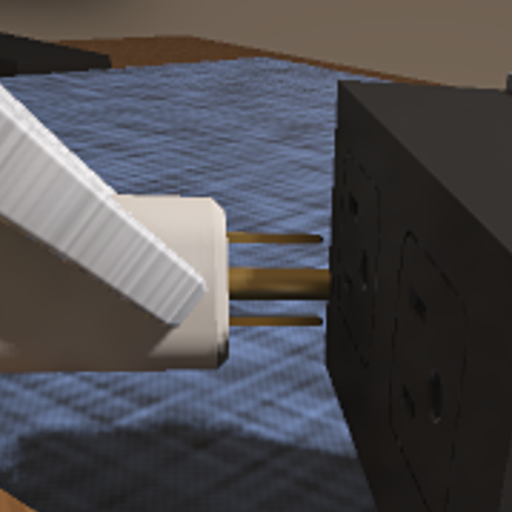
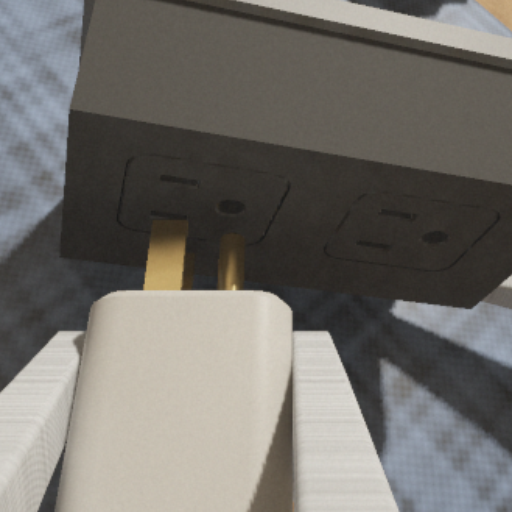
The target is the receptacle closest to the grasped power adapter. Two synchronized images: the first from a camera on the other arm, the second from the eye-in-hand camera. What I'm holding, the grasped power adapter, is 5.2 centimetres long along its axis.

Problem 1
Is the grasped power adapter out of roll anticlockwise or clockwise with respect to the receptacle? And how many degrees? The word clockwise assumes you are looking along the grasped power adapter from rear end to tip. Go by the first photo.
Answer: Anticlockwise, 16°
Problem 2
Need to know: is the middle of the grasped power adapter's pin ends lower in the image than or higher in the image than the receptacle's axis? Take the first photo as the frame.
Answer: Lower
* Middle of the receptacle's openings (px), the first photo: (356, 257)
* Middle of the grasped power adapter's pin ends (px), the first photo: (324, 282)
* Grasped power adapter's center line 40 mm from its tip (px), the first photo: (51, 279)
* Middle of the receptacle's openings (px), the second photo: (200, 204)
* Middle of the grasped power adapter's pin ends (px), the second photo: (202, 237)
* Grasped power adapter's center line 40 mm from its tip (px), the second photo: (183, 464)
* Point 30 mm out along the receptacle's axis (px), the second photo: (187, 359)
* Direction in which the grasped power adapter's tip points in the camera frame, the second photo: [0.00, -0.79, 0.61]
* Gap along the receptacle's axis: 5.0 mm
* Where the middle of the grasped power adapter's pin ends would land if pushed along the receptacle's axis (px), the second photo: (203, 214)
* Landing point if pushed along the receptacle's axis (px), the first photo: (356, 282)
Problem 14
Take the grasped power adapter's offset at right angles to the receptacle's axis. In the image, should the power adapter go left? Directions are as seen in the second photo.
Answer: Yes
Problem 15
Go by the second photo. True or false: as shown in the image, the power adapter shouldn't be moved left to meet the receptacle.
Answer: False
